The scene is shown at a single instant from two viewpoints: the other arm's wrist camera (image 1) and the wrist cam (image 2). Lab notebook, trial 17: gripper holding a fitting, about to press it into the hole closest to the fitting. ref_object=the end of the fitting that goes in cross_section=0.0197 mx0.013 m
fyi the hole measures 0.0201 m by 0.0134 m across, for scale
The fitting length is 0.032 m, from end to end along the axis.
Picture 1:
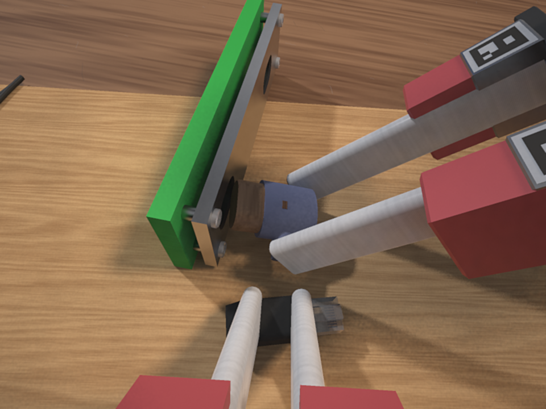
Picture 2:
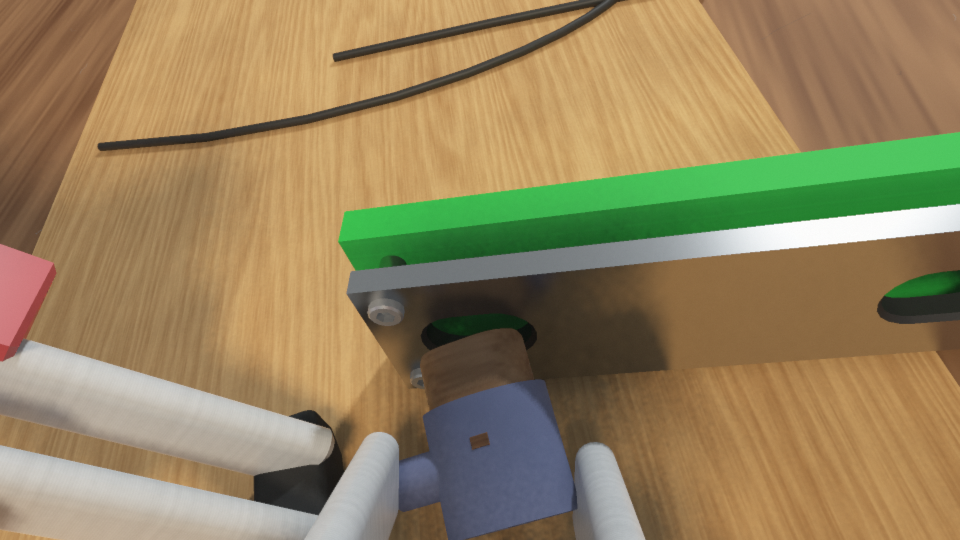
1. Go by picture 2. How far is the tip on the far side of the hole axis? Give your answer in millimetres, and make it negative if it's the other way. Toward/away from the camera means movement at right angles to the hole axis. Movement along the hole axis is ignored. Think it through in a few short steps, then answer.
Picture 2: tip at (469, 346), hole at (478, 337)
Picture 1: tip at (233, 204), hole at (227, 202)
Let g be the gap along the axis, d the offset away from picture 2's camera, and s the offset to the right in picture 2
s ≈ -1.6 mm
In picture 2 it looks 1.7 mm out along the axis: 0.85 g + 0.52 d = 1.7
In picture 1 it looks 0.1 mm across the axis (down is positive): 0.7 d - 0.71 s = 0.1
Solving: g = 2.9 mm, d = -1.5 mm
Final answer: -1.5
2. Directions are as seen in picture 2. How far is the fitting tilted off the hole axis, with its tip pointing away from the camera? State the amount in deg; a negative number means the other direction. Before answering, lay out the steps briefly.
If it were straight, the fitting would be seen about 60° from end-on
It's seen about 74° from end-on
Its back end leans 74 - 60 = 14° further from the camera, so its tip points nearer to the camera
Final answer: -14
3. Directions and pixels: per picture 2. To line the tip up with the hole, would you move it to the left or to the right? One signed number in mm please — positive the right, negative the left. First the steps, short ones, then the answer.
Tip at (469, 346), hole at (478, 337)
Gap along the axis ≈ 2.9 mm
Pushed straight in, it lands at (470, 333)
Its miss has a component of 8.4 px to the left
Scale that way ≈ 5.33 px/mm
Offset = 8.4 / 5.33 = 1.6 mm
Final answer: +1.6
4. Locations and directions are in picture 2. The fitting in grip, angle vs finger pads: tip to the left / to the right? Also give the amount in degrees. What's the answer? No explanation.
17° left
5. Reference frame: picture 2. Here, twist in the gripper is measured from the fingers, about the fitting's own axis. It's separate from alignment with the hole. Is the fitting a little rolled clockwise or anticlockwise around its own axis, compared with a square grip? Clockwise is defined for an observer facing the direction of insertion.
Anticlockwise
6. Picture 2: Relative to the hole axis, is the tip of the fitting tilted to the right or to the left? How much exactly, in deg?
16° left
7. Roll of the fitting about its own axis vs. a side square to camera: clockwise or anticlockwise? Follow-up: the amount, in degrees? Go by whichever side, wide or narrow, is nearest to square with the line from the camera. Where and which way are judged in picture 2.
17° anticlockwise
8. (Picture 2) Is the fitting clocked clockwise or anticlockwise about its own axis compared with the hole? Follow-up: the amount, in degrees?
9° anticlockwise
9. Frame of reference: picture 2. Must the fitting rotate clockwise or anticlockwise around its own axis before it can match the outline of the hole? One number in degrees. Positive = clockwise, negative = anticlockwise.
+9
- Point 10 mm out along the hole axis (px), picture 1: (252, 207)
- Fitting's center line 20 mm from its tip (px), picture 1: (282, 211)
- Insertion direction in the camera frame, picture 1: [-0.98, -0.19, 0.05]
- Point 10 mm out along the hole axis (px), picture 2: (476, 385)
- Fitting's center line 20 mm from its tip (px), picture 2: (496, 455)
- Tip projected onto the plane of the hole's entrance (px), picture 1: (226, 202)
